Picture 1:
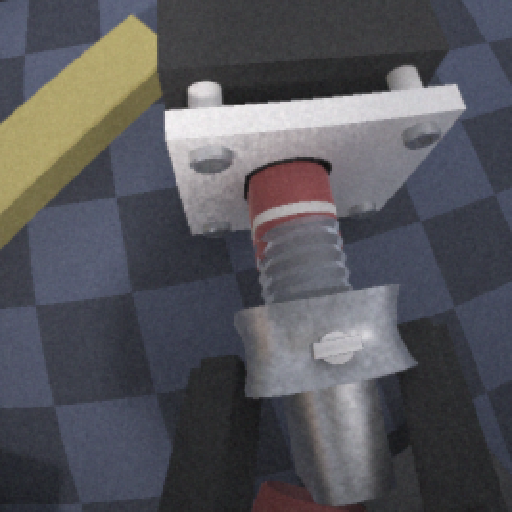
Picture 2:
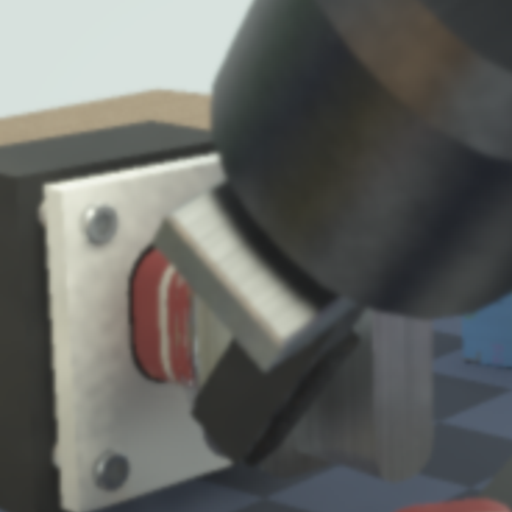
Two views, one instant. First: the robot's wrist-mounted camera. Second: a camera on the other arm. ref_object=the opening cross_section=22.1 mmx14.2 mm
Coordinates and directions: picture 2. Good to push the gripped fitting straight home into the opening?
Yes. It's lined up and straight, so slide it straight in.
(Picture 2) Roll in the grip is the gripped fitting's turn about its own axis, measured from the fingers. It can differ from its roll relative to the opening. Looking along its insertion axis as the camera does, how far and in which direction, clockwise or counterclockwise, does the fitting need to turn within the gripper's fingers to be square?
It needs to turn 19° counterclockwise in the fingers.
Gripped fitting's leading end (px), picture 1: (285, 185)
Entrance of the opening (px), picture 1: (286, 183)
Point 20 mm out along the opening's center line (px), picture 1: (307, 301)
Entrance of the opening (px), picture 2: (166, 310)
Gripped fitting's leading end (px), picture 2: (166, 310)
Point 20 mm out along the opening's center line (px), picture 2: (256, 335)
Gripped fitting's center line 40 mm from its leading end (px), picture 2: (355, 363)
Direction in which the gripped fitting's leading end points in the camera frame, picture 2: [-0.67, -0.14, 0.73]
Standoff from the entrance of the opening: 0.02 cm
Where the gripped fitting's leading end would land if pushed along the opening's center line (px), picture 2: (165, 310)
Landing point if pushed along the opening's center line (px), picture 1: (285, 184)
